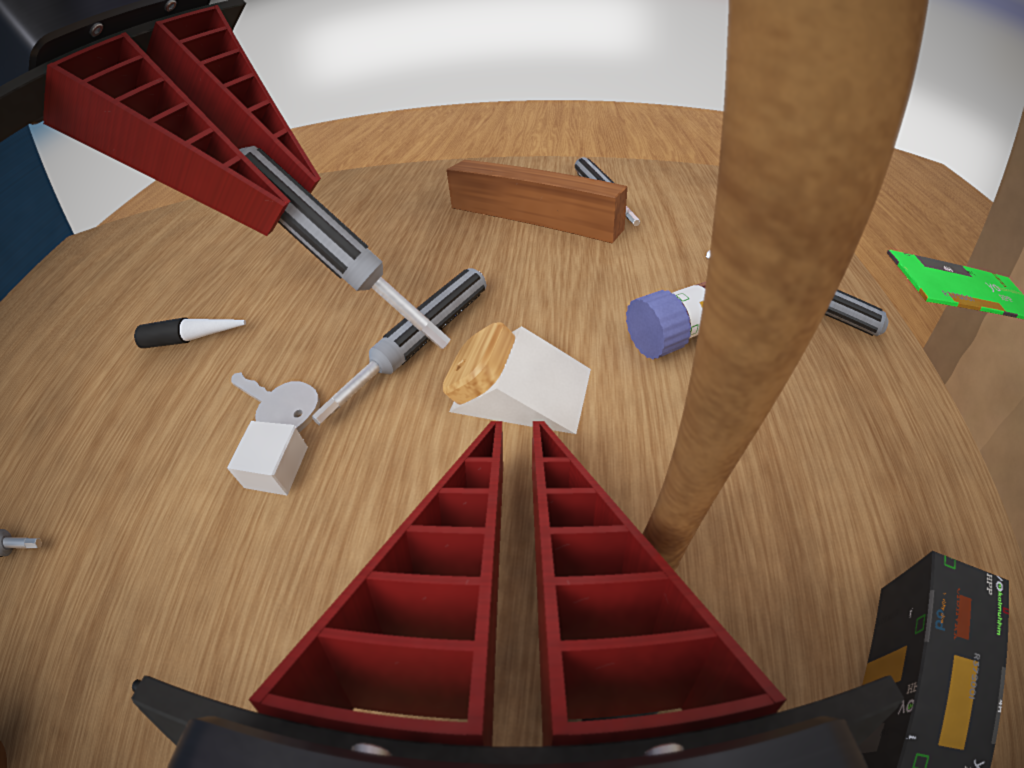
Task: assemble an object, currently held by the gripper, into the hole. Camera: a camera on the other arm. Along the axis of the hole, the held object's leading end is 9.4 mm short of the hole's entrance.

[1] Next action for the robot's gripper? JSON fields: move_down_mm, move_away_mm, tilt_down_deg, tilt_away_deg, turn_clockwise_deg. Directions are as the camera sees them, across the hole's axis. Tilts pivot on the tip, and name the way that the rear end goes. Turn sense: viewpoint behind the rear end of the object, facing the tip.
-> {"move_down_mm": 2.0, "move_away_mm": 2.4, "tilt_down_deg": 0, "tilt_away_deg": -4, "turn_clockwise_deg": 0}
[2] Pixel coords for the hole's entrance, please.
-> [460, 364]
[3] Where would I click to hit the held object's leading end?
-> [446, 344]
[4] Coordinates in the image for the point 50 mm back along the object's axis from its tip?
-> [337, 247]
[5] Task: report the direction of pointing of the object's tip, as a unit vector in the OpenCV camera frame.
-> [0.70, 0.63, 0.34]
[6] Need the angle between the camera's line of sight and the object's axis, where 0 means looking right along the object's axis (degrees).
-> 80 degrees
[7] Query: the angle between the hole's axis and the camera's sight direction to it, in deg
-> 73 degrees
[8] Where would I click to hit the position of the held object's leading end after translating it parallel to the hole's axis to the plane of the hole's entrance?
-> [465, 362]
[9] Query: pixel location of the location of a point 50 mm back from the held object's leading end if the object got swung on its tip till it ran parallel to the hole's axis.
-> [337, 245]
